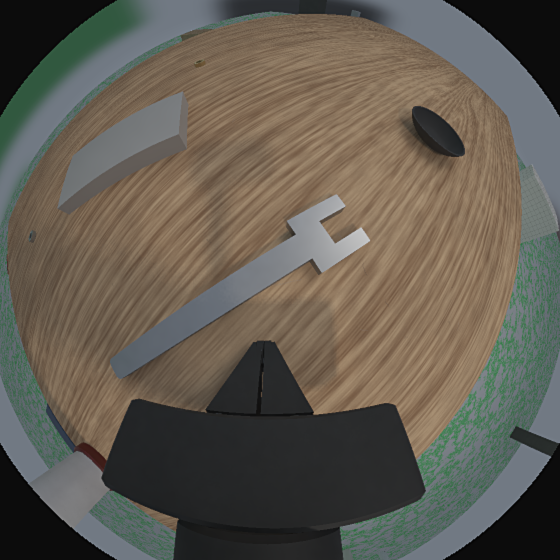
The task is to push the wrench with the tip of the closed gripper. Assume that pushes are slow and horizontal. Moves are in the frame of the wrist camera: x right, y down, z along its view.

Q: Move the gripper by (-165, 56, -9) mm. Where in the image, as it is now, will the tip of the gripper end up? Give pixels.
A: (108, 381)

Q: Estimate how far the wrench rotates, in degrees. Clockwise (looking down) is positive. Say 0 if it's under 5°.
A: 0
